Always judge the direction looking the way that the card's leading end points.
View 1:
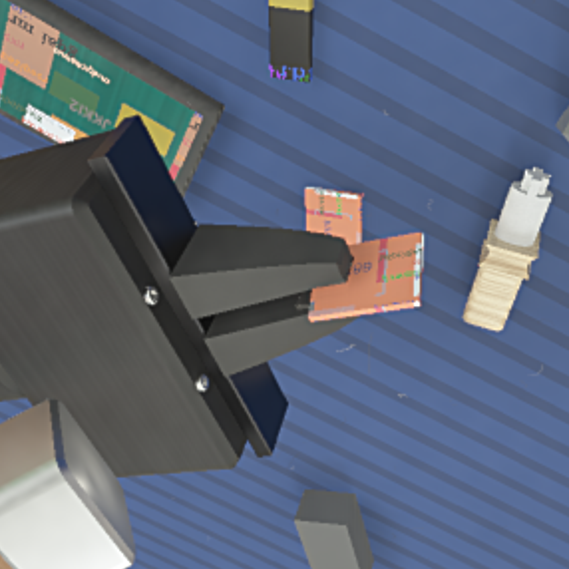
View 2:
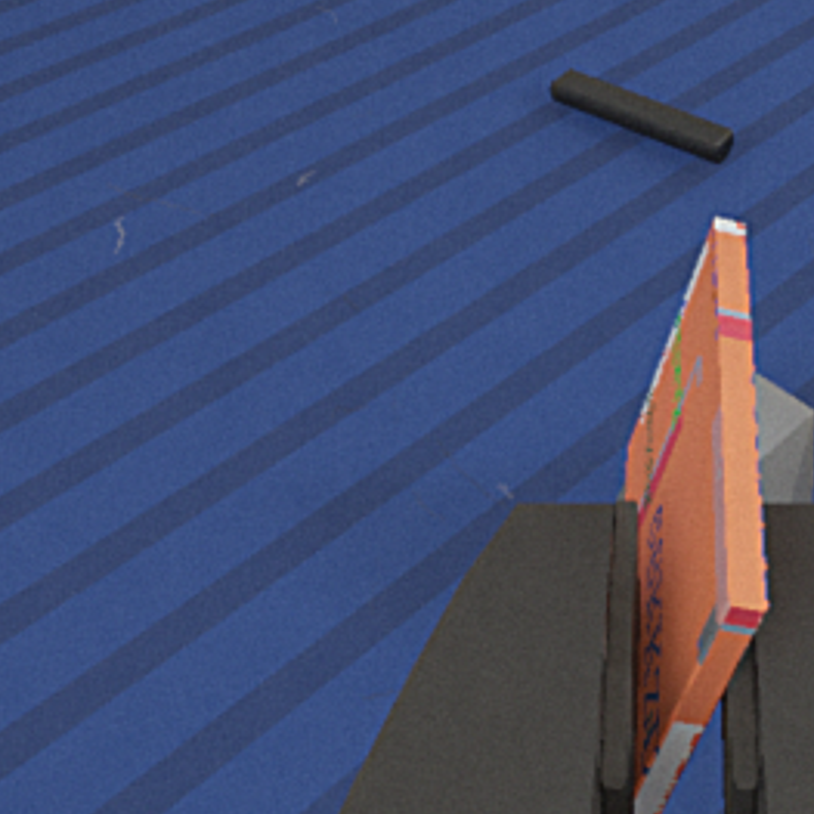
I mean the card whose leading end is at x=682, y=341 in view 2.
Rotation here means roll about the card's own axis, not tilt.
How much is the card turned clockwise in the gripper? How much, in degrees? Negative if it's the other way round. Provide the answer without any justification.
+16
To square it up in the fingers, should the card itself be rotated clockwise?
no
